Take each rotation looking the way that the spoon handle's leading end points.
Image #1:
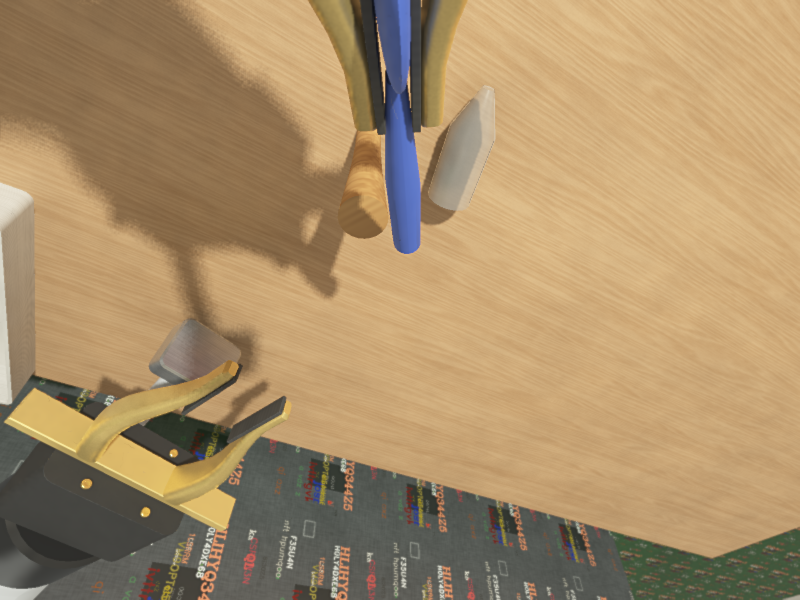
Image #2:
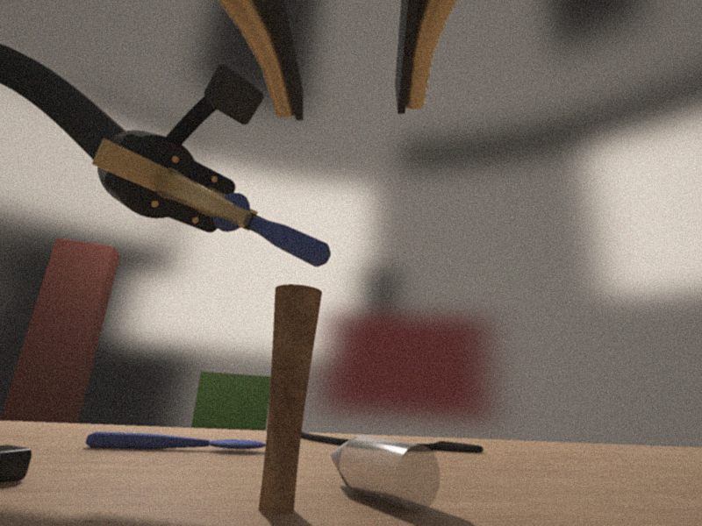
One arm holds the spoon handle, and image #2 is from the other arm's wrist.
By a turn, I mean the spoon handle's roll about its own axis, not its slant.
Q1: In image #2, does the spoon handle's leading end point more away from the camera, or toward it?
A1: Toward

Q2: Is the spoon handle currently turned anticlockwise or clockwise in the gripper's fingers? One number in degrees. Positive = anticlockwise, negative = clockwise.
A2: 5

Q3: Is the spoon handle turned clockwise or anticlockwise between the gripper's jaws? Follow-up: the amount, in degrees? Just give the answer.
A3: Anticlockwise, 5 deg
